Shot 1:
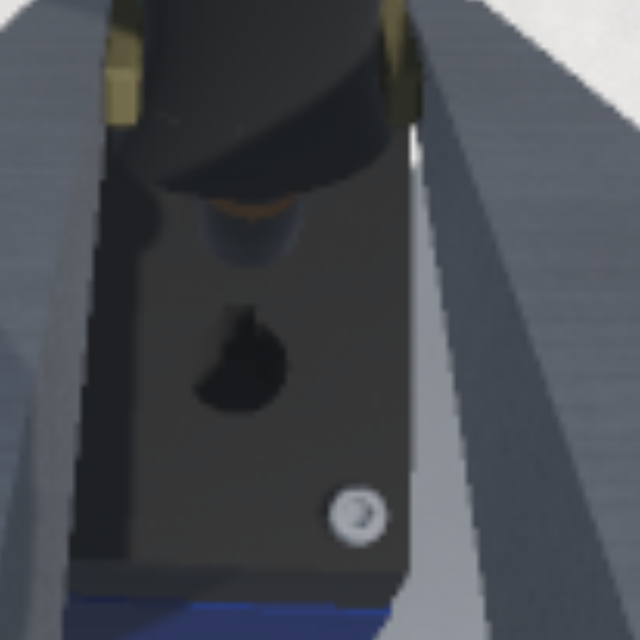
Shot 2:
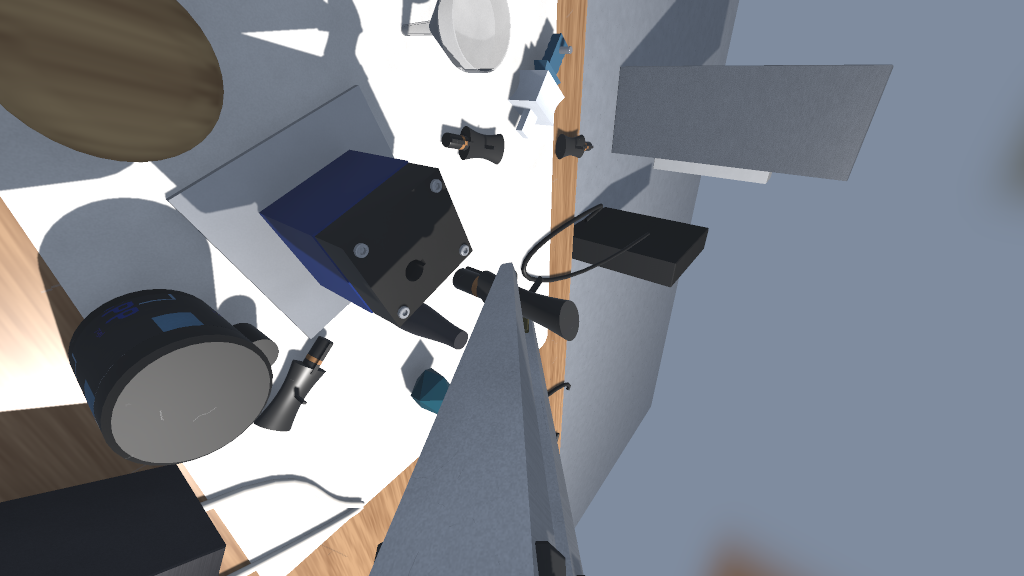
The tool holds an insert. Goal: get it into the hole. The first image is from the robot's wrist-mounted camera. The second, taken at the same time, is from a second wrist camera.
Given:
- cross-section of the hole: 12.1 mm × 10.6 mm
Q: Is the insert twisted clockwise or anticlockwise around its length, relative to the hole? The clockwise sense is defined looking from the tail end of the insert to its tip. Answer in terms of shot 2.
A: anticlockwise
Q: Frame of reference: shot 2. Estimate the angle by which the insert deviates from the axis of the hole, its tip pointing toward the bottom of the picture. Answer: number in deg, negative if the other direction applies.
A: 0
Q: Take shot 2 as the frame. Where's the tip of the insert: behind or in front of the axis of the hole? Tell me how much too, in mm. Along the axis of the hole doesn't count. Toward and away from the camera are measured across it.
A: behind, 3.0 mm
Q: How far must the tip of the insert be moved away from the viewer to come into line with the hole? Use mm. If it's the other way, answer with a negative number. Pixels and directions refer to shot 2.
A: -3.0
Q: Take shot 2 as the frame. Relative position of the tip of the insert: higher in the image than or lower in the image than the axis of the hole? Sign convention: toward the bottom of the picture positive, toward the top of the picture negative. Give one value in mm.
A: -4.5
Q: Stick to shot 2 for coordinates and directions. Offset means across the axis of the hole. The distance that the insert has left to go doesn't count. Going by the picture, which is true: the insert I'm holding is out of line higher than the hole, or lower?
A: higher
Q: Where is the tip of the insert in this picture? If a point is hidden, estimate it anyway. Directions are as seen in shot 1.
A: (248, 222)
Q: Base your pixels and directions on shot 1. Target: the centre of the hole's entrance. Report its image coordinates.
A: (236, 365)
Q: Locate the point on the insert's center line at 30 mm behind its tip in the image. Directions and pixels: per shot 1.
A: (259, 58)
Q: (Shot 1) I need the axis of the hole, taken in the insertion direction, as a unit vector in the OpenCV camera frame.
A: [-0.01, 0.46, 0.89]
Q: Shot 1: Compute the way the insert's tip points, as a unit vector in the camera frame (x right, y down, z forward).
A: [-0.01, 0.46, 0.89]
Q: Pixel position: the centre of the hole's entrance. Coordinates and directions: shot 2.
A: (414, 270)
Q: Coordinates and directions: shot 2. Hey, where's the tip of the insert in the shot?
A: (459, 278)
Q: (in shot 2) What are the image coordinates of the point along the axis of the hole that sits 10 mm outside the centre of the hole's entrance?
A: (429, 276)
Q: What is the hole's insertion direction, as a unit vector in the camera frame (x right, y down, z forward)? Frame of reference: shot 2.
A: [-0.79, -0.30, 0.54]
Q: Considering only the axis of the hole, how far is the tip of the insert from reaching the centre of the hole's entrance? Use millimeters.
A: 24.5 mm
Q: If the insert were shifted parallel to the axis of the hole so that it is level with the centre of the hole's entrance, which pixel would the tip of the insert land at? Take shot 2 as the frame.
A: (422, 263)
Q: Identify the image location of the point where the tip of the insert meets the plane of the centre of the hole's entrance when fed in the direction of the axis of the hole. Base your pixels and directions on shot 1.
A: (242, 316)
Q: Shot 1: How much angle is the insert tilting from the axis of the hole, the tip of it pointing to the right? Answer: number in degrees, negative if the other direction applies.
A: 0
